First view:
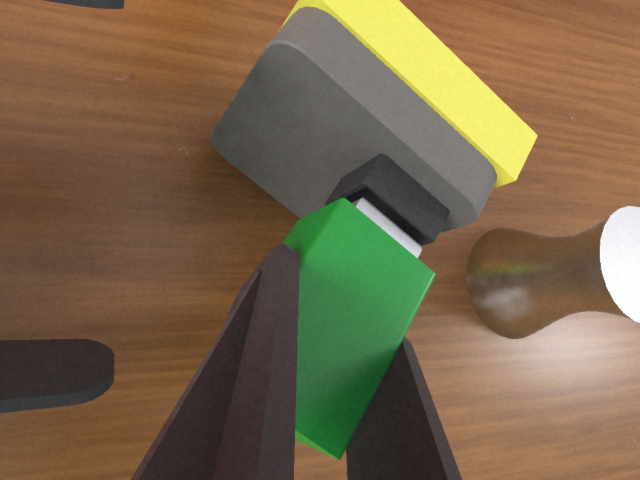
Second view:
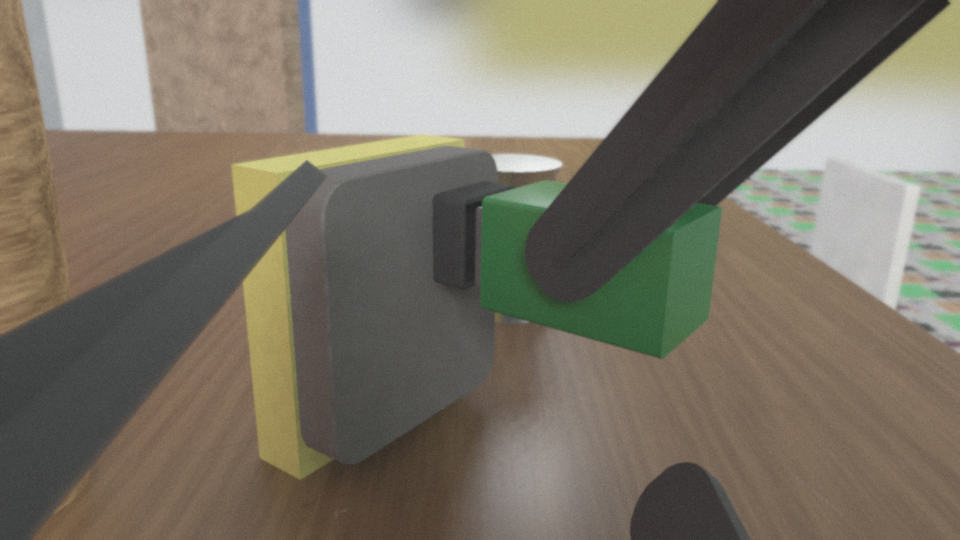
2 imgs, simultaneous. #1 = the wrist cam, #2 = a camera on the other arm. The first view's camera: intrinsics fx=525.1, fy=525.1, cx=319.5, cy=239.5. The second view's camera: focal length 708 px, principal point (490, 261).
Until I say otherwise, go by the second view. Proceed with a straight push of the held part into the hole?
Yes. It's lined up and straight, so slide it straight in.
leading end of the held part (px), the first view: (372, 229)
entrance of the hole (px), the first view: (376, 222)
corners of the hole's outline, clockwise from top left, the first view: (329, 207), (366, 187), (427, 239), (384, 252)
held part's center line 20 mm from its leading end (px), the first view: (337, 288)
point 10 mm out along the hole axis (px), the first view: (359, 251)
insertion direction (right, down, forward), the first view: [0.50, -0.78, 0.38]
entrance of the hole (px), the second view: (490, 236)
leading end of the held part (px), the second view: (497, 238)
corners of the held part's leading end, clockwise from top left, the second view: (475, 208), (518, 196), (516, 264), (474, 282)
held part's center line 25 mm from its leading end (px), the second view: (576, 254)
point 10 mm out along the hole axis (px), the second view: (520, 243)
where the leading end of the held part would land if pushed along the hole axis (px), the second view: (490, 236)
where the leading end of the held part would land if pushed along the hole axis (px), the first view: (376, 223)
